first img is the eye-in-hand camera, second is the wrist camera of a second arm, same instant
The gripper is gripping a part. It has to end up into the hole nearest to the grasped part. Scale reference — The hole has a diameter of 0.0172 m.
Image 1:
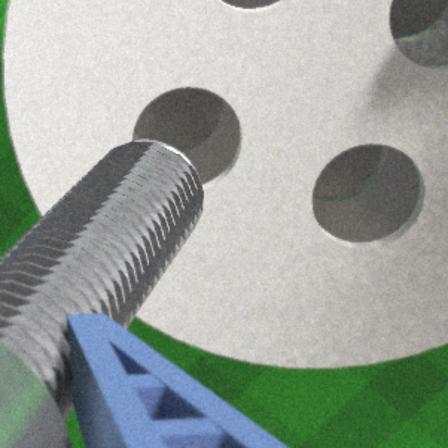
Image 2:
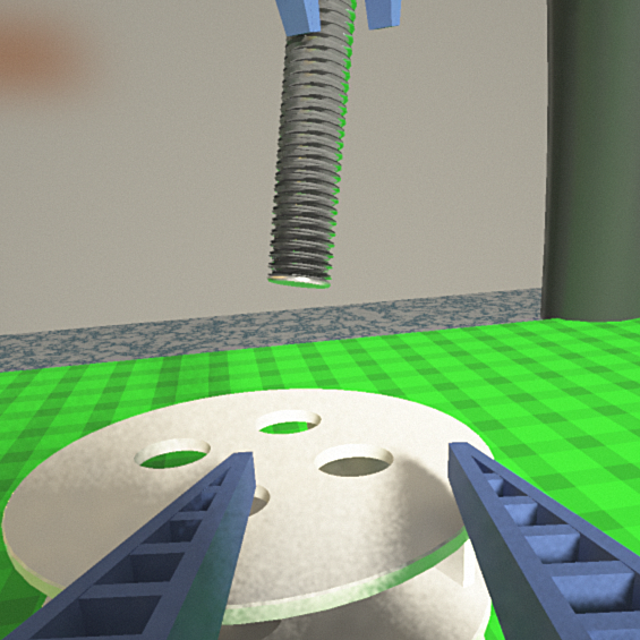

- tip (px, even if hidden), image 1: (147, 194)
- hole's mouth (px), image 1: (186, 140)
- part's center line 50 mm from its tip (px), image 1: (22, 343)
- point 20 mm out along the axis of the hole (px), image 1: (196, 172)
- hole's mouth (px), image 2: (287, 421)
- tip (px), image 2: (298, 284)
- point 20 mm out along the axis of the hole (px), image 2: (280, 344)
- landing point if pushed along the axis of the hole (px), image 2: (308, 412)
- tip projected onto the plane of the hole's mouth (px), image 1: (138, 138)

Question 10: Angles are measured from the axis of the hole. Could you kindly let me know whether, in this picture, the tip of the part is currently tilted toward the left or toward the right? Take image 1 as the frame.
The tip is tilted toward the right.

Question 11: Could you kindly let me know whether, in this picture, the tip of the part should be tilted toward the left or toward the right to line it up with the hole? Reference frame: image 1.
The tip should be tilted toward the left.

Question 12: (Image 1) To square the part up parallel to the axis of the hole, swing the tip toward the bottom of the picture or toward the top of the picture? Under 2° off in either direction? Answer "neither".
down

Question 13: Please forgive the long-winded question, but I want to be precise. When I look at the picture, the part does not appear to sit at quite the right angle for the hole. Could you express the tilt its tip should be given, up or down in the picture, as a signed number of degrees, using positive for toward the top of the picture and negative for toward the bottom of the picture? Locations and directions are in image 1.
-3°

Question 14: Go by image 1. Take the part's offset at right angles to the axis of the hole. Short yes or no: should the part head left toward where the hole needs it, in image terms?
No

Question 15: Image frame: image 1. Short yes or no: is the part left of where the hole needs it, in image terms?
Yes

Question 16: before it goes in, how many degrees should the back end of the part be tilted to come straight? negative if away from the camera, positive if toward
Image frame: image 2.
+14°

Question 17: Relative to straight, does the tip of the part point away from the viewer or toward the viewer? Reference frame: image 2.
toward

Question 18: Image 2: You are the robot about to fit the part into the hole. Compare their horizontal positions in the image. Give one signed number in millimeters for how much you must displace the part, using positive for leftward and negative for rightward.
+5.6 mm

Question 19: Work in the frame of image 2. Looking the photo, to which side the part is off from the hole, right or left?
Right
